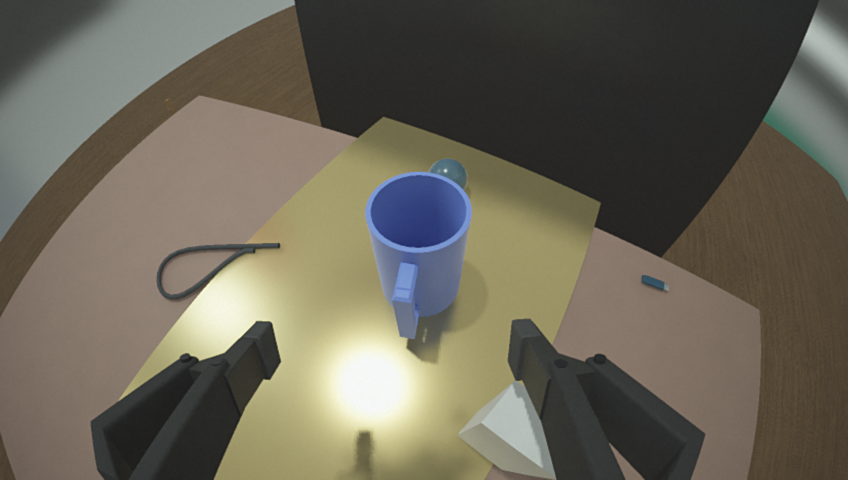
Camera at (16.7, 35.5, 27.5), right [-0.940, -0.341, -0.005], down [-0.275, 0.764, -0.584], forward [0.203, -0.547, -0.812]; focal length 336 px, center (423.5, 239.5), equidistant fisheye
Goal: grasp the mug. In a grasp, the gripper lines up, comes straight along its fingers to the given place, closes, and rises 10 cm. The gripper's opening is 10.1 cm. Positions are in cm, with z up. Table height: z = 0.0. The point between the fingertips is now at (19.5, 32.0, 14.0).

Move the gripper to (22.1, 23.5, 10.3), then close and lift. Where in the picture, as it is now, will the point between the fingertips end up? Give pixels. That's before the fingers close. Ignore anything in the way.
(409, 231)

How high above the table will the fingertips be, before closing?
10.3 cm

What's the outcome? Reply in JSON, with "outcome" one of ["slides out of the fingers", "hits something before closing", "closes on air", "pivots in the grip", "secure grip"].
{"outcome": "slides out of the fingers"}

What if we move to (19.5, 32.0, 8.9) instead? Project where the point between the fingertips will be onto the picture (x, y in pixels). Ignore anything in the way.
(398, 373)

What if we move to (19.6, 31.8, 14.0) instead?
(388, 342)
